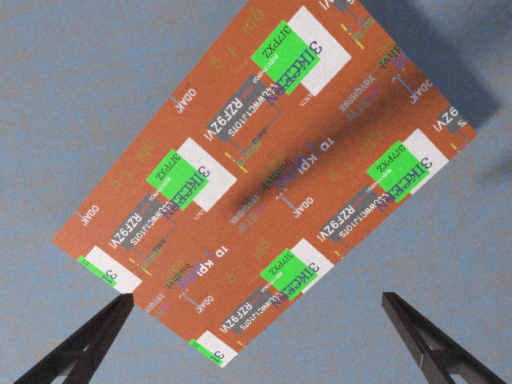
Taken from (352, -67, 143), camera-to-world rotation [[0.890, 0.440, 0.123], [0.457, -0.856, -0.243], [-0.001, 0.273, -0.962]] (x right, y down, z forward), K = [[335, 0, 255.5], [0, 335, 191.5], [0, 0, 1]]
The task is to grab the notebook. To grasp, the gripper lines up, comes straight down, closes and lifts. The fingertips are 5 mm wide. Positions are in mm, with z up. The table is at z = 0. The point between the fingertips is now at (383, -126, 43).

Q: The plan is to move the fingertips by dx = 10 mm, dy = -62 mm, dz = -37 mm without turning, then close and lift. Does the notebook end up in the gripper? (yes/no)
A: no

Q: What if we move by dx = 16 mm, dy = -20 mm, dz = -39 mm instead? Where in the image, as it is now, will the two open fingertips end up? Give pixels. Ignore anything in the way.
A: (179, 298) and (357, 297)

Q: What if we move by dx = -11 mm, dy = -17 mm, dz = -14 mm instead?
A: (104, 299) and (321, 298)
